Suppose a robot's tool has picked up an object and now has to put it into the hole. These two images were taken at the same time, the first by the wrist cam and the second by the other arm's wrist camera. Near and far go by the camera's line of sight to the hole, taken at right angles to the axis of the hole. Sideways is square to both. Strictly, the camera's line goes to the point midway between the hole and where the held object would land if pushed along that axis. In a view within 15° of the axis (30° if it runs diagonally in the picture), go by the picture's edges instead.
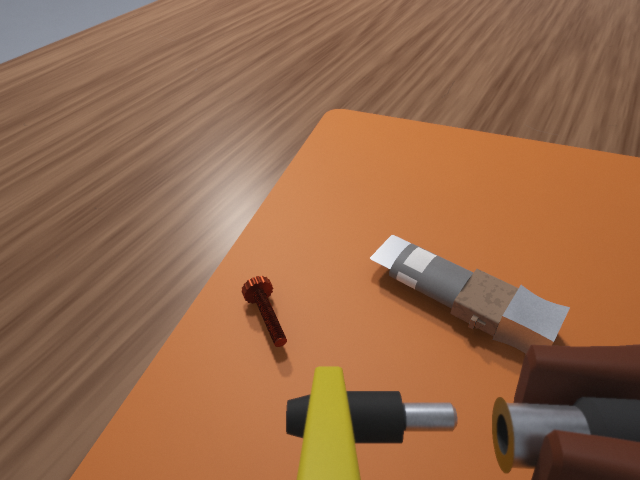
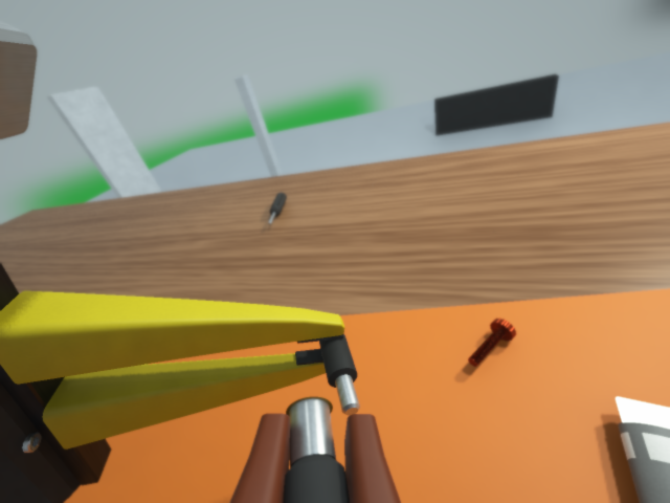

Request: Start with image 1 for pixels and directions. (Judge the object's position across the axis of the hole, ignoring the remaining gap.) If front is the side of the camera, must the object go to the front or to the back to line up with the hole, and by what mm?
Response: To the front, 16.1 mm.
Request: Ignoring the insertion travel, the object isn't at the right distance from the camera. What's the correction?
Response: Bring it closer to the camera.
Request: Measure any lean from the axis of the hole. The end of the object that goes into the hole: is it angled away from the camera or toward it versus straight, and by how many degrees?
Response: Away from the camera, 2°
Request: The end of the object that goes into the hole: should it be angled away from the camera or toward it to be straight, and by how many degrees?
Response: Toward the camera, 2°
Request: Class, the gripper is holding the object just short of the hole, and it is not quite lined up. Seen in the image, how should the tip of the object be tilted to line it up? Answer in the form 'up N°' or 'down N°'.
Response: down 3°
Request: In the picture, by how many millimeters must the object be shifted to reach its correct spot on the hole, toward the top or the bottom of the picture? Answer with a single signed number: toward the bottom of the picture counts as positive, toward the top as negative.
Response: +2.5 mm
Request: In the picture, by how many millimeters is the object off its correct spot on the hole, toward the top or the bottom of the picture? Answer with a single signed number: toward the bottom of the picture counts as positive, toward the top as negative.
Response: -2.5 mm
